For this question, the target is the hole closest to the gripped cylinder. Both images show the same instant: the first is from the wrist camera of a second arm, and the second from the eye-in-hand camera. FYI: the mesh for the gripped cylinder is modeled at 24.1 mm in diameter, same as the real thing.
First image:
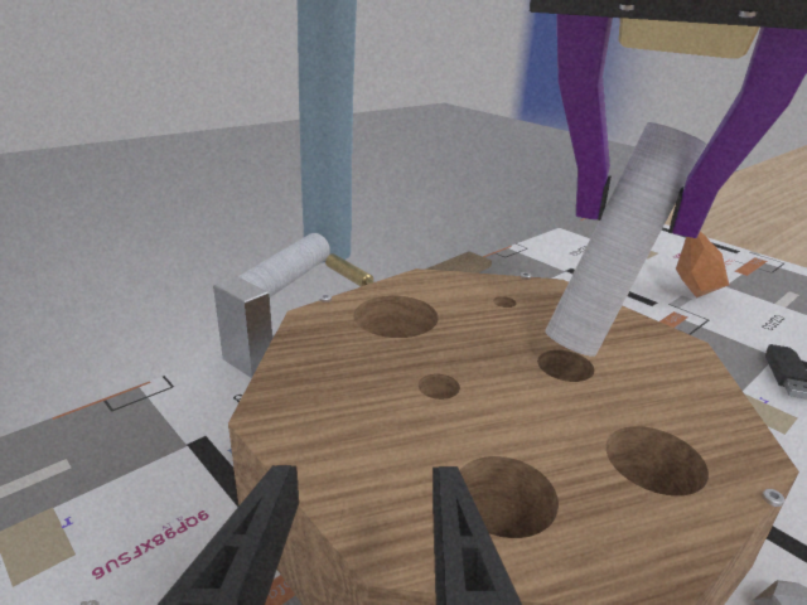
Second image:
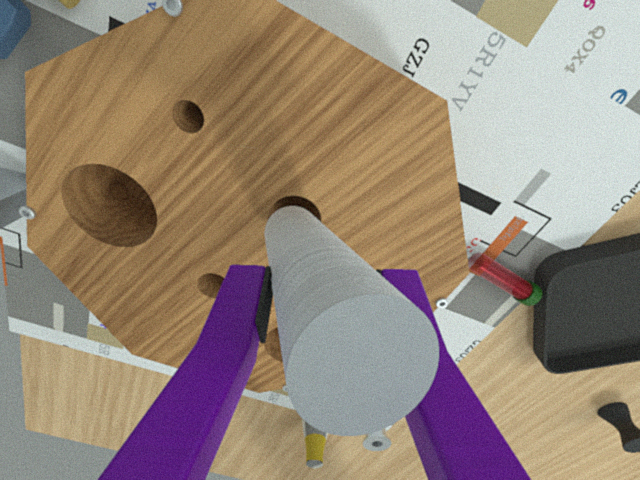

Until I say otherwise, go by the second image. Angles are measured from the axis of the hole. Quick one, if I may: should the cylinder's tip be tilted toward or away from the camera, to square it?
Toward
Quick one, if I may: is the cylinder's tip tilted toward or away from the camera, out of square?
Away
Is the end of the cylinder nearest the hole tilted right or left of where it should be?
left
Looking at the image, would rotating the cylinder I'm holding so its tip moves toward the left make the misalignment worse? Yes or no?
Yes
